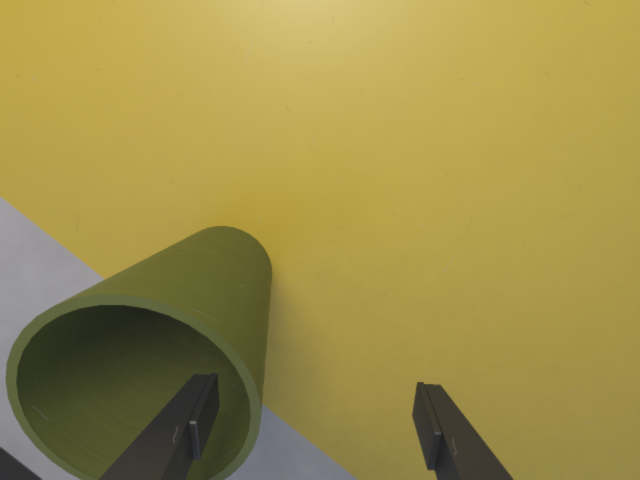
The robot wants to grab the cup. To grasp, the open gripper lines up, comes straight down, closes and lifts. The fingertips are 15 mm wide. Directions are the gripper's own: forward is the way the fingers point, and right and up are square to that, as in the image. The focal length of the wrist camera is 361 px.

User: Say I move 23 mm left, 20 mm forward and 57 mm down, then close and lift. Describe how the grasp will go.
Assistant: The fingers miss it, and close on air.
